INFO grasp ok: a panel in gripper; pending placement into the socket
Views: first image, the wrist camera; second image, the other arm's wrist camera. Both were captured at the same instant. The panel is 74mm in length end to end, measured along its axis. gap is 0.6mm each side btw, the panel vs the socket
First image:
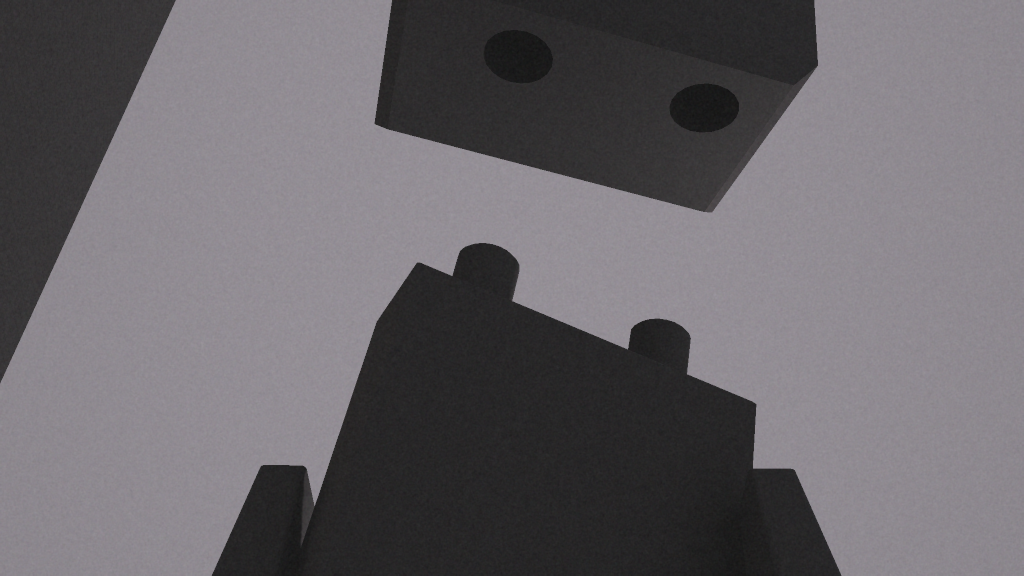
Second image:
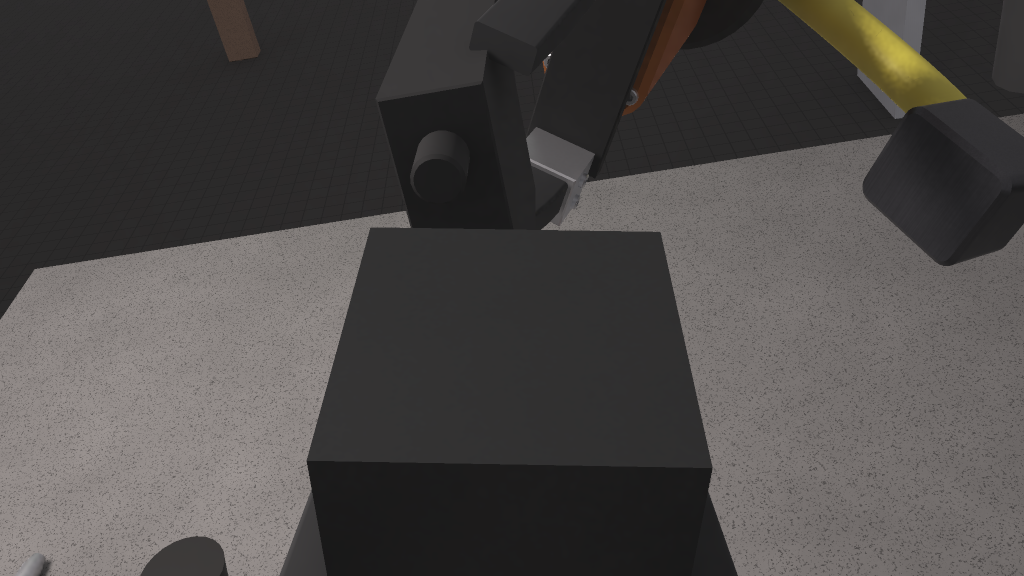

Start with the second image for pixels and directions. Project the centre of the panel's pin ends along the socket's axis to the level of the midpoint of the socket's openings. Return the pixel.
(444, 361)

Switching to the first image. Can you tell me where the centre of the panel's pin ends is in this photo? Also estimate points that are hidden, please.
(577, 297)

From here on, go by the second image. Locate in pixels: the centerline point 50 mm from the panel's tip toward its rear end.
(474, 139)

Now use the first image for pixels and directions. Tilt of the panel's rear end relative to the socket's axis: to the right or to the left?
left

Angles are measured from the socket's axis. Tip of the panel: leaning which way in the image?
Right

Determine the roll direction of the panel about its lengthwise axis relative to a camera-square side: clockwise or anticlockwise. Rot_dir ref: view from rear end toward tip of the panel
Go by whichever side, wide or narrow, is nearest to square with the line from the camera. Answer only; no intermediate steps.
clockwise

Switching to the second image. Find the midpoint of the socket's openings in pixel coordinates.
(561, 376)

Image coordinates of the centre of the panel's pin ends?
(456, 257)

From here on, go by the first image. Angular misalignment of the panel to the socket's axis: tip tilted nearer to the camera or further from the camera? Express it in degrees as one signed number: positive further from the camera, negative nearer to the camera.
1.2

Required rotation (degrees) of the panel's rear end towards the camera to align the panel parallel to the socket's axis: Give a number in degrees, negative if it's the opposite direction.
-1.2

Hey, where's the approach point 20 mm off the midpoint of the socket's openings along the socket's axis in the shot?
(599, 191)

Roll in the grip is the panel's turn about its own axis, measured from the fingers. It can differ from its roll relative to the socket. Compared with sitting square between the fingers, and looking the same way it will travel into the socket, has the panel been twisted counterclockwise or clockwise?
clockwise

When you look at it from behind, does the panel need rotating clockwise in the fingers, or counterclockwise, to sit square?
counterclockwise

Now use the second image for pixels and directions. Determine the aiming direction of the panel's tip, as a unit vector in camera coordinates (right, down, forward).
[-0.02, 0.53, -0.85]

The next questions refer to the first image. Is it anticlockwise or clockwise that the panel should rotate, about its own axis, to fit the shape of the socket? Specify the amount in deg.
anticlockwise, 11.0 degrees

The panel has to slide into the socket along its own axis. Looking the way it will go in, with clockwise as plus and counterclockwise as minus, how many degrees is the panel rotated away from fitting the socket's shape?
+11.0°

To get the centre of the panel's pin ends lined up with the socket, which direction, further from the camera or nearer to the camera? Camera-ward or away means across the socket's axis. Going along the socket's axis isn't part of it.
nearer

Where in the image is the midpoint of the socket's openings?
(612, 83)

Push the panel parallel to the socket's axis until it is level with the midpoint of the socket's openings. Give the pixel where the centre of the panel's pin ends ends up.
(594, 159)

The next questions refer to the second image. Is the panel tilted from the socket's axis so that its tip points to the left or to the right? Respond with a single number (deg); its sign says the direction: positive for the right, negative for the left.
-0.5

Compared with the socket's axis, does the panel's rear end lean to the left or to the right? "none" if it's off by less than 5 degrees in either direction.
none
